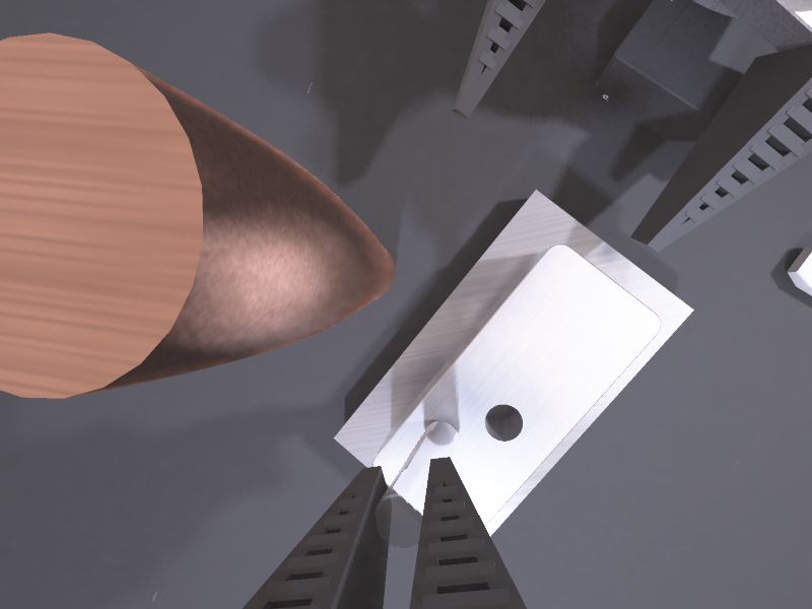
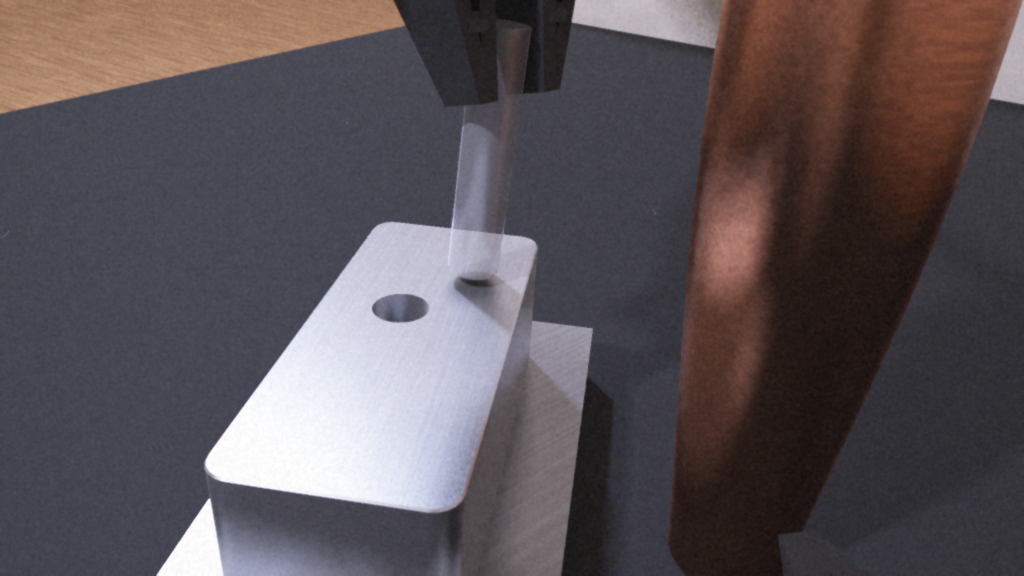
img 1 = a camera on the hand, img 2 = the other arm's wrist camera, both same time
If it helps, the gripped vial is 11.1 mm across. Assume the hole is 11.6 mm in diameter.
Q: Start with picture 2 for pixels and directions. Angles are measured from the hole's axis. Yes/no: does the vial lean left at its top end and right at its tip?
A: no
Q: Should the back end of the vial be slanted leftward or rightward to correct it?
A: It should be slanted leftward.
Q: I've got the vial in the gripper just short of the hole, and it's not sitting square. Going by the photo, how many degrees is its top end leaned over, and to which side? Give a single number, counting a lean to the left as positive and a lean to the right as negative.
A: -5°
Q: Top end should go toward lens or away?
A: toward
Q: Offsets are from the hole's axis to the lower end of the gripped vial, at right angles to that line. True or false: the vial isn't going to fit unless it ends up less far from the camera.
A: True
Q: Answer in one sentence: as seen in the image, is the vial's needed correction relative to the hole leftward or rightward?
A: Its needed correction is leftward.
